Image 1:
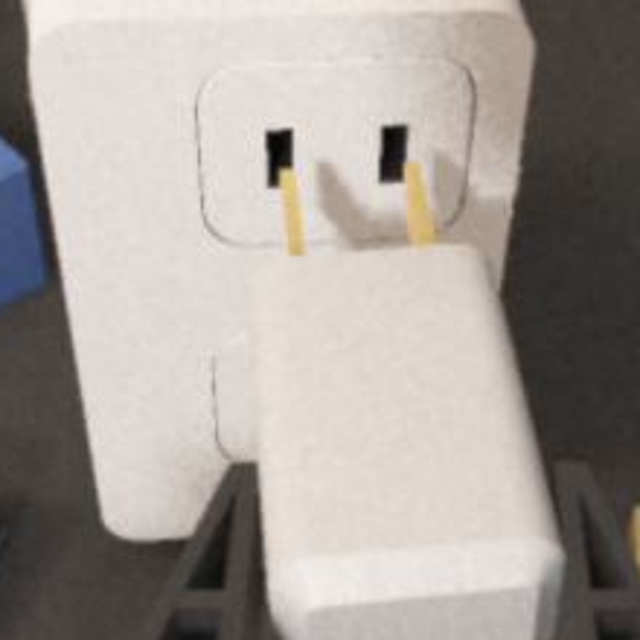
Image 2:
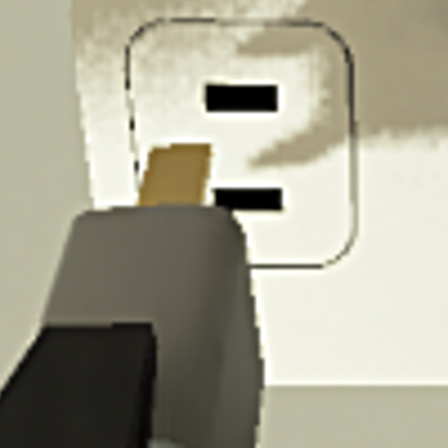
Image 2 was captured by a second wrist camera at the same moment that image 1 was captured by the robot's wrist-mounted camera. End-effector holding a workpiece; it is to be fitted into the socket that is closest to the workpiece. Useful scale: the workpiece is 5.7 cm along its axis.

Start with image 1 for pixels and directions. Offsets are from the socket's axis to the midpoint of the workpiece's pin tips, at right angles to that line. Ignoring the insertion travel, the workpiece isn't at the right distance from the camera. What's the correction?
Move it farther from the camera.
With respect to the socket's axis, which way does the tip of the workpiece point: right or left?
right
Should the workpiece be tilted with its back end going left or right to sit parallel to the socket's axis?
right
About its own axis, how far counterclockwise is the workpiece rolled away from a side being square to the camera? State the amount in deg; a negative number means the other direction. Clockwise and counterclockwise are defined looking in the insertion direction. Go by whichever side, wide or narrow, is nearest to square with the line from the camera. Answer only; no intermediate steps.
-6
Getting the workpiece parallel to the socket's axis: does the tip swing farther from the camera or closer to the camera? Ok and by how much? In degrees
0°
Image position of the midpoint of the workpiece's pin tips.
(350, 188)
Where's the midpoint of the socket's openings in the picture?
(336, 157)
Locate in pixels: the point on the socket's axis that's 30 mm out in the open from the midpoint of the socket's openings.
(374, 340)
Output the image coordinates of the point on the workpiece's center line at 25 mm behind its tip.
(376, 354)
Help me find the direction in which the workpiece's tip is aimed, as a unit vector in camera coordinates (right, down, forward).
[-0.12, -0.77, 0.63]
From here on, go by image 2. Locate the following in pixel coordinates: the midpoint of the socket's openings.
(244, 150)
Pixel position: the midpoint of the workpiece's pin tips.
(191, 202)
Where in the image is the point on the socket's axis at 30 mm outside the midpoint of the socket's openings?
(218, 292)
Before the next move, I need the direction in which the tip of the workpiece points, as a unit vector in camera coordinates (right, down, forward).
[-0.02, -0.60, 0.80]
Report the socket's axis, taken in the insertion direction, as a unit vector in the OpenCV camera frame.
[-0.02, -0.58, 0.82]
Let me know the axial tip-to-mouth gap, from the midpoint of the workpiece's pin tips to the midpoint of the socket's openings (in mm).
11.7
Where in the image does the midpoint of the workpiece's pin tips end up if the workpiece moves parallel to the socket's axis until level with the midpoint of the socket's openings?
(203, 151)
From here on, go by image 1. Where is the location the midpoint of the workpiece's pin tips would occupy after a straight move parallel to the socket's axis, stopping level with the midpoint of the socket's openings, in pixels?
(336, 121)
